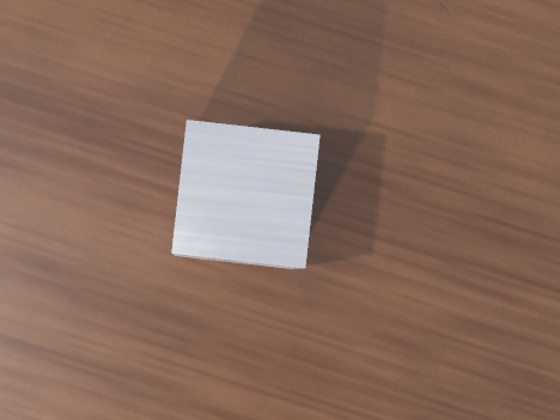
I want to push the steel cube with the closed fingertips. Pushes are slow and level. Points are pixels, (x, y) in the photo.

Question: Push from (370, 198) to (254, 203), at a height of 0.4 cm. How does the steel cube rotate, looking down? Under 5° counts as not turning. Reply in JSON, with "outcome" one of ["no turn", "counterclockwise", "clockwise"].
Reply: {"outcome": "no turn"}
